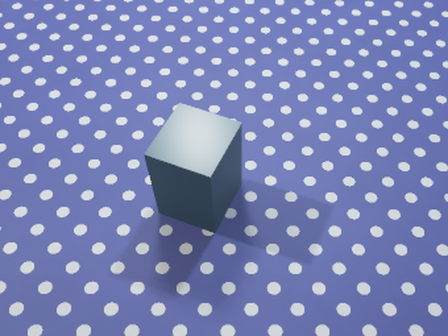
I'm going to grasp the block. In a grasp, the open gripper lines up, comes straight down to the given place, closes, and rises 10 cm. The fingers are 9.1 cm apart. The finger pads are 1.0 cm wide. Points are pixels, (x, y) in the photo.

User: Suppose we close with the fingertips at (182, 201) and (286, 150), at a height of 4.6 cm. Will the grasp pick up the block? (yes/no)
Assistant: no
